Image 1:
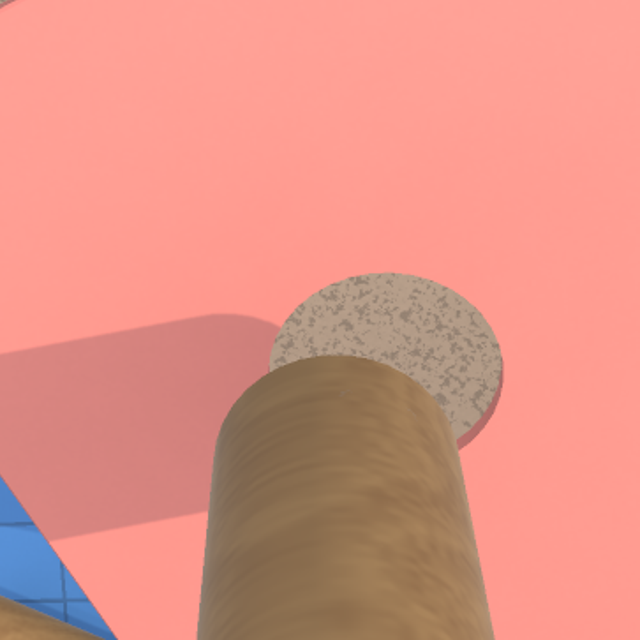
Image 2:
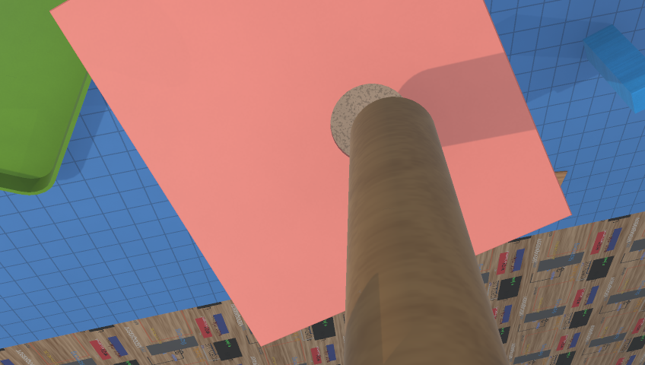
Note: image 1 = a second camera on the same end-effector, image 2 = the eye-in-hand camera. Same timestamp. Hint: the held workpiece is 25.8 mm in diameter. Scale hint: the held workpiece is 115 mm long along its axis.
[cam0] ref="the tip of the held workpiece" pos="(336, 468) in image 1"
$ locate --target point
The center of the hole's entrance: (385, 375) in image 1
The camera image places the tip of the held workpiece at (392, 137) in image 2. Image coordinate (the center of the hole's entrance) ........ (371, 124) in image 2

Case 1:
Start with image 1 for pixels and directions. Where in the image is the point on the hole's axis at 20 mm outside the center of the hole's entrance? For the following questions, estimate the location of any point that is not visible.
(394, 489)
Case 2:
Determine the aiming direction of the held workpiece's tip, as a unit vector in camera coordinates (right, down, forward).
[0.04, -0.22, 0.97]
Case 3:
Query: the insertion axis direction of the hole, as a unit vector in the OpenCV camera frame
[0.05, -0.34, 0.94]
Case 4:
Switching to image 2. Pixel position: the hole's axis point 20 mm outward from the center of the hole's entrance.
(373, 141)
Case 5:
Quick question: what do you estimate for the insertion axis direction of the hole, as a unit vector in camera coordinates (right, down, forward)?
[0.04, -0.33, 0.94]
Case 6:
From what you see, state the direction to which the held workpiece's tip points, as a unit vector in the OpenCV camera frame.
[0.05, -0.45, 0.89]
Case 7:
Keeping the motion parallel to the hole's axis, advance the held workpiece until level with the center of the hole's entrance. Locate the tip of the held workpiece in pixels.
(389, 124)
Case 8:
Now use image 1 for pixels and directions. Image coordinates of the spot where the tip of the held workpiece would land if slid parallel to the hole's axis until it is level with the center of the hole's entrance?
(334, 376)
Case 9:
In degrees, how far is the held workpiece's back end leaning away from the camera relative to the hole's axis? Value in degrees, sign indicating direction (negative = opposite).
-7
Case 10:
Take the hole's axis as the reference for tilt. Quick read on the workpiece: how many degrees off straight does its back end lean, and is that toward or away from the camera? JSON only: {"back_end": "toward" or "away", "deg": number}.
{"back_end": "toward", "deg": 7}
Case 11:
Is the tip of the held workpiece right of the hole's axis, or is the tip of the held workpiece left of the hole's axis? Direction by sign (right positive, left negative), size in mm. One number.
-5.9
